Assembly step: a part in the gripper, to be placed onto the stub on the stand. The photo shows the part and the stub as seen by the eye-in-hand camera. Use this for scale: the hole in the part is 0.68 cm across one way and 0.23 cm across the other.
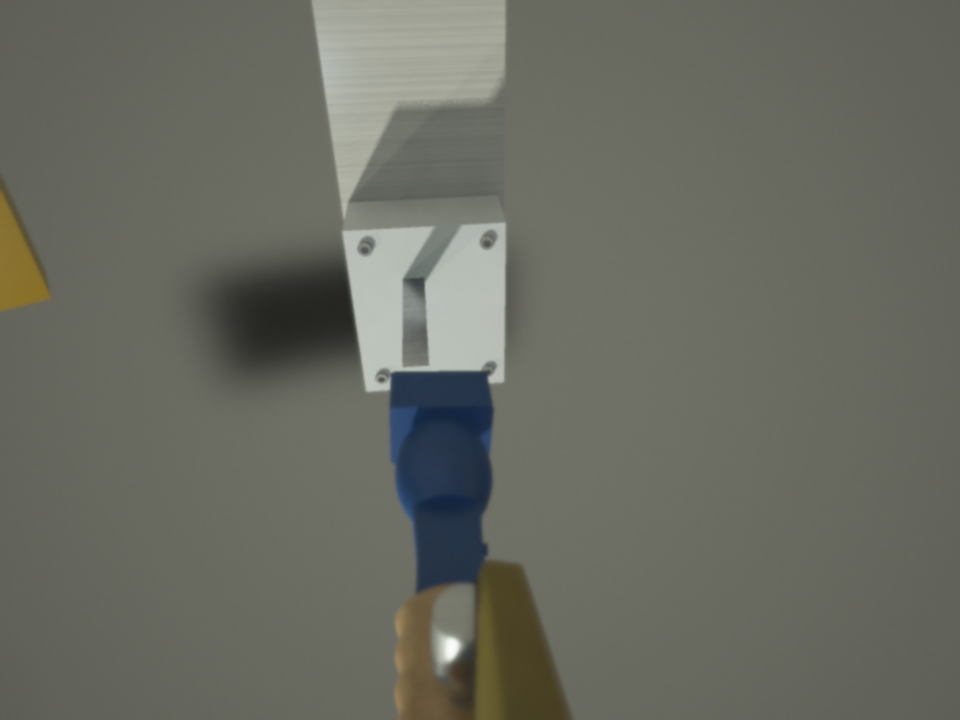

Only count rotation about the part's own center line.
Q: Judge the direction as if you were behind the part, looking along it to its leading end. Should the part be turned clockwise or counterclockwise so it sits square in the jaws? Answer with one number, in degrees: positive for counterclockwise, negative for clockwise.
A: -9.6
